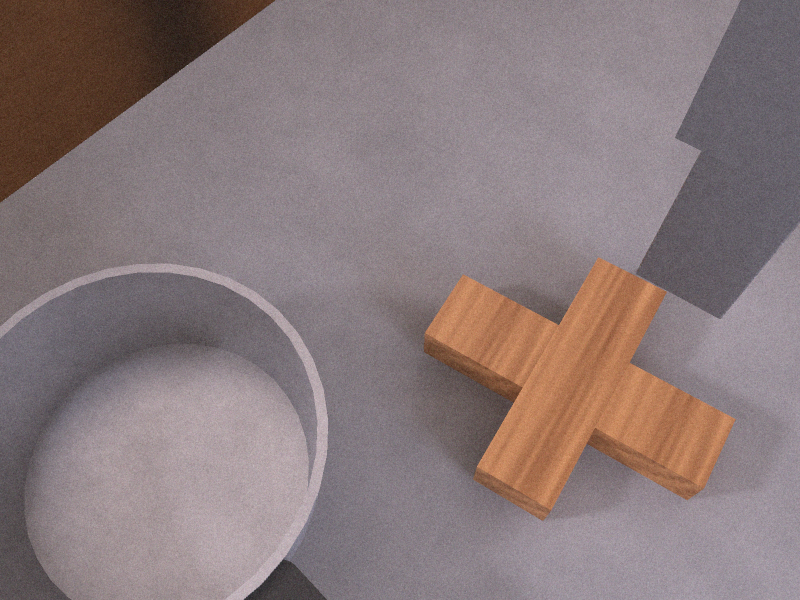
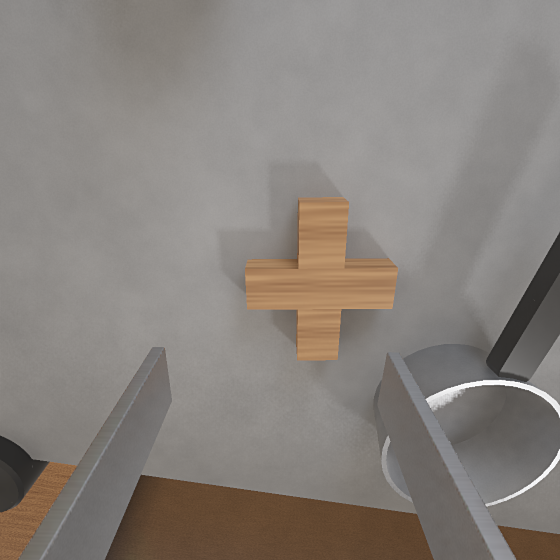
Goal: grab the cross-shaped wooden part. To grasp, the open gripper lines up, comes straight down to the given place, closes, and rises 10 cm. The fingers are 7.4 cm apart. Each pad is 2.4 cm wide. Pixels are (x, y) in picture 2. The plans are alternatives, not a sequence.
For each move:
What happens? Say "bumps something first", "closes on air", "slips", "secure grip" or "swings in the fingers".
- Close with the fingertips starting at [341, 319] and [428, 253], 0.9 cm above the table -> bumps something first
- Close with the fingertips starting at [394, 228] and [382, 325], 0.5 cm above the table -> secure grip
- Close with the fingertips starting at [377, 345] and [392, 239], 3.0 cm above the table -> closes on air
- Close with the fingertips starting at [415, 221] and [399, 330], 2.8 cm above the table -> closes on air
